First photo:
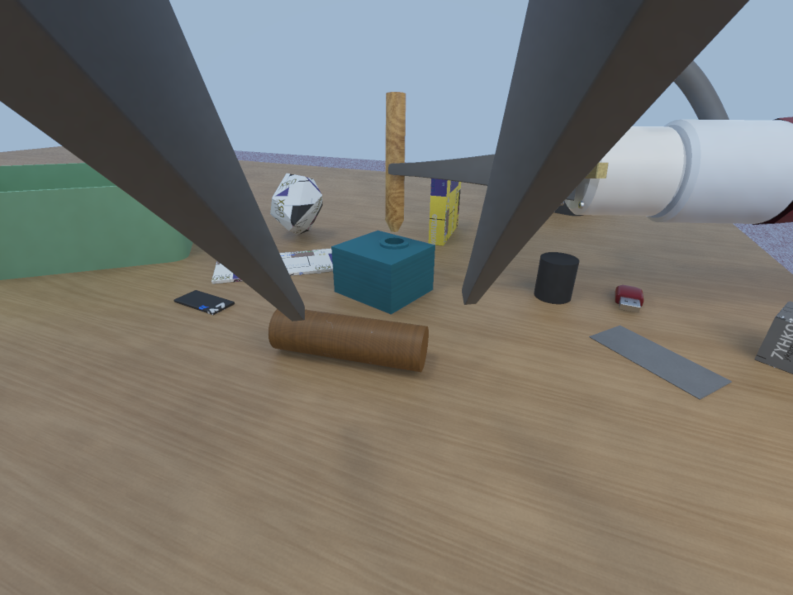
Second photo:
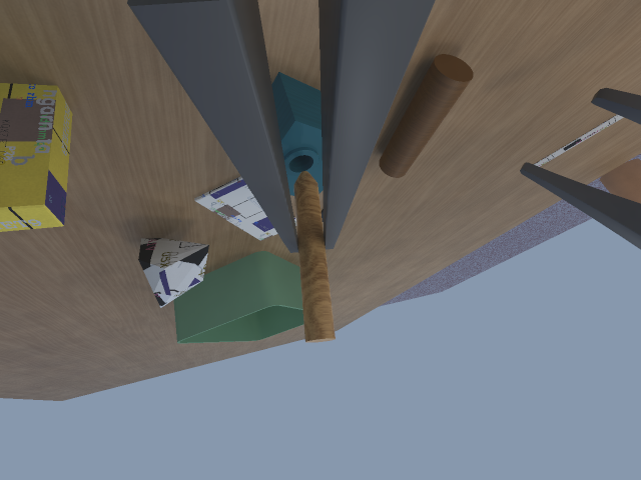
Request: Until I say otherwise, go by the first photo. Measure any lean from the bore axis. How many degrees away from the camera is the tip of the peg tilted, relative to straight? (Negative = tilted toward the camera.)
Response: -10°
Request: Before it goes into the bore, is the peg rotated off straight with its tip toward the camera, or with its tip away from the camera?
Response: It's rotated with its tip toward the camera.
